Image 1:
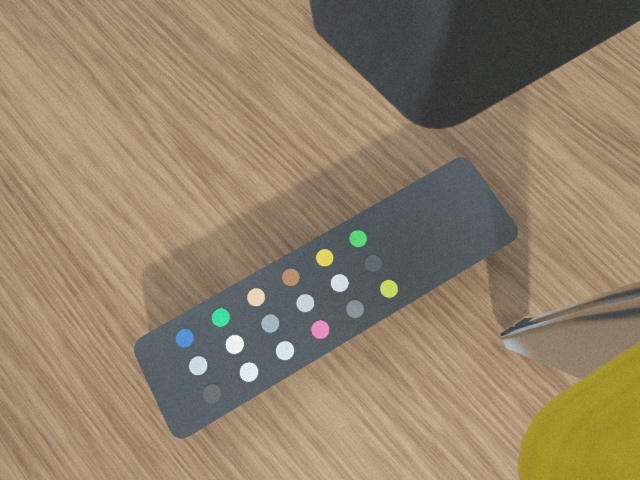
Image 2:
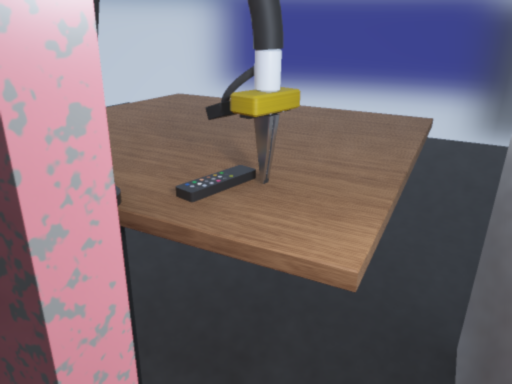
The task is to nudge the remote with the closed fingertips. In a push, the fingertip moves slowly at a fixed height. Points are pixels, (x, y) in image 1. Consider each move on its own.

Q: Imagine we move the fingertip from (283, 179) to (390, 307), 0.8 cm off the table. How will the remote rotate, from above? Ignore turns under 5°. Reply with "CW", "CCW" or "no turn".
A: CW

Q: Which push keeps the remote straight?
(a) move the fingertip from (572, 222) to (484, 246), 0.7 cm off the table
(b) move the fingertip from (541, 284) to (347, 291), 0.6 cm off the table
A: (a)

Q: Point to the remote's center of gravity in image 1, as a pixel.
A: (330, 289)

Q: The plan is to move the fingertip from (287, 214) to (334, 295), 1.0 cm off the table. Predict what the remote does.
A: It slides along with almost no turn.

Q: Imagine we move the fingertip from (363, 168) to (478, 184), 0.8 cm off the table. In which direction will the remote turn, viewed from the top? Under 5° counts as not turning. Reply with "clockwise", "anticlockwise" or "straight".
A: clockwise
